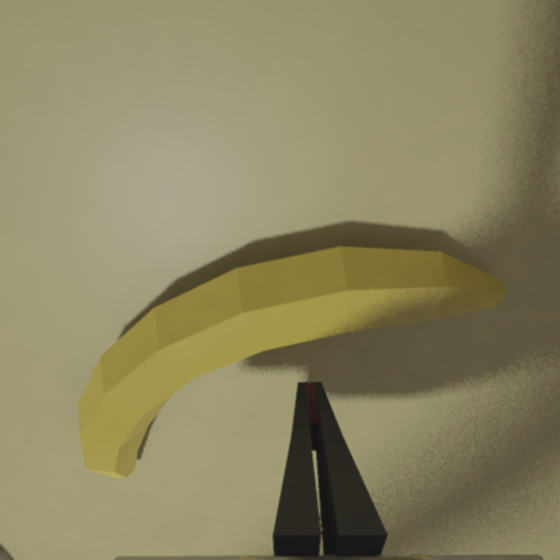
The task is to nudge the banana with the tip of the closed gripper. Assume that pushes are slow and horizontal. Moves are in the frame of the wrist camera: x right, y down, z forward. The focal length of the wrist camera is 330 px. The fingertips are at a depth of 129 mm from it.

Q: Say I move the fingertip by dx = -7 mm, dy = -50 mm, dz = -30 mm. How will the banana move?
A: It slides, and turns counterclockwise by about 20° (seen from above).
